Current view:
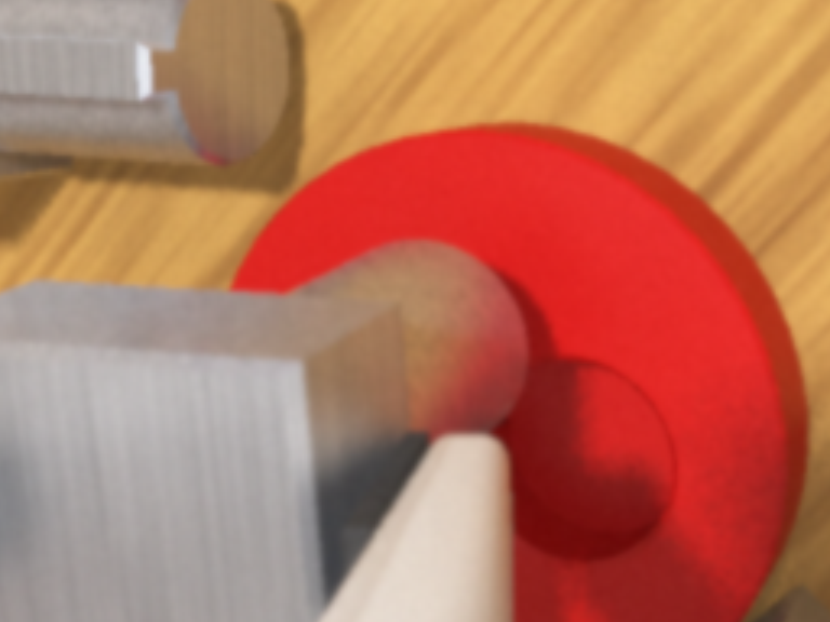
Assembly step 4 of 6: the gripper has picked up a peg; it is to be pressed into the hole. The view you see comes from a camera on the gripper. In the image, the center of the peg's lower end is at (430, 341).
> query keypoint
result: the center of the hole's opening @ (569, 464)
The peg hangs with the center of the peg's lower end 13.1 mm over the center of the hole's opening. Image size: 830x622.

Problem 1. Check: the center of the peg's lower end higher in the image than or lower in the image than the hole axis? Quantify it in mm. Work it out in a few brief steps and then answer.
Tip at (430, 341), hole at (569, 464)
Gap along the axis ≈ 13.1 mm
Pushed straight in, it lands at (478, 317)
Its miss has a component of 140.8 px toward the top of the picture
Scale that way ≈ 7.46 px/mm
Offset = 140.8 / 7.46 = 18.9 mm
Final answer: Higher, 18.9 mm

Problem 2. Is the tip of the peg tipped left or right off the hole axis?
Left

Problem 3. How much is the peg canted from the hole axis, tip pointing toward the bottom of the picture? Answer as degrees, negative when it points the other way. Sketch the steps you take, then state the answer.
Tip at (430, 341)
50 mm back along its center line: (172, 521)
If it were straight, that would be at (149, 476)
The difference has a component of 43.8 px toward the bottom of the picture
At about 11.21 px/mm, that's 43.8 / 11.21 = 3.9 mm
Its back end leans asin(3.9 / 50) = 4° that way, so its tip points toward the top of the picture
Final answer: -4

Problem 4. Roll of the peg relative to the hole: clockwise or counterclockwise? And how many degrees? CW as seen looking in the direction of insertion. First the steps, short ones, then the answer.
Across its tip, its midline runs from (423, 245) to (436, 433)
Matched to the hole, that would run from (461, 255) to (400, 422)
So it's rolled about 23° counterclockwise
Final answer: Counterclockwise, 23°

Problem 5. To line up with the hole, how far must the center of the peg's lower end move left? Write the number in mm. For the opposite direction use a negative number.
-12.2

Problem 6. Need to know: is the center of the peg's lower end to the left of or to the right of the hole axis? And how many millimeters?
Left, 12.2 mm
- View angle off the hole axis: 29°
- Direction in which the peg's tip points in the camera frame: [0.20, -0.24, 0.95]
